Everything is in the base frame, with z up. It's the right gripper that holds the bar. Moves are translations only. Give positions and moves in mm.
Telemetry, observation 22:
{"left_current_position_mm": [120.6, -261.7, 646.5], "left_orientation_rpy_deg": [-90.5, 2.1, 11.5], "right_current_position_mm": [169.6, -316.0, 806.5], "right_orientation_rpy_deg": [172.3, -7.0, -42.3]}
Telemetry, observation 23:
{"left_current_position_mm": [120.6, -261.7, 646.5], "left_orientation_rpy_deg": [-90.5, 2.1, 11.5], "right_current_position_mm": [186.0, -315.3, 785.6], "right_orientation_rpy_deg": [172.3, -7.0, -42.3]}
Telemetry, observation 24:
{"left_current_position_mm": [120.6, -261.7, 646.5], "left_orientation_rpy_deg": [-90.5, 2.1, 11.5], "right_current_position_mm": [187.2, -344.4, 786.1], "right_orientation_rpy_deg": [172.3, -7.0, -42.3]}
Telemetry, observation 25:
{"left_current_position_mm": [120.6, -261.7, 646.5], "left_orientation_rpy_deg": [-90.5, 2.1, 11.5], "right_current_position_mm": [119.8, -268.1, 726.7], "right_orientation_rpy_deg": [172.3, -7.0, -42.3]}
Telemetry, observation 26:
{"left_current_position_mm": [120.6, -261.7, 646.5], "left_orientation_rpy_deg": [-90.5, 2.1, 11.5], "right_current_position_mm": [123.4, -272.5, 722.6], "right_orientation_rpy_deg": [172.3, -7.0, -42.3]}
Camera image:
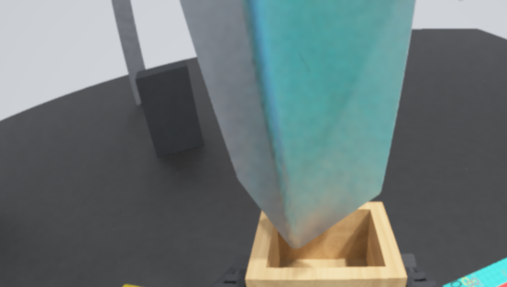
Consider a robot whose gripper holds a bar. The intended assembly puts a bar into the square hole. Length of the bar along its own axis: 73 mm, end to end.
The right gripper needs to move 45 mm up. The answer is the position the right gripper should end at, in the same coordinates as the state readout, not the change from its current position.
[123.4, -272.5, 767.6]
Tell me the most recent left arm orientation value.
[-90.5, 2.1, 11.5]
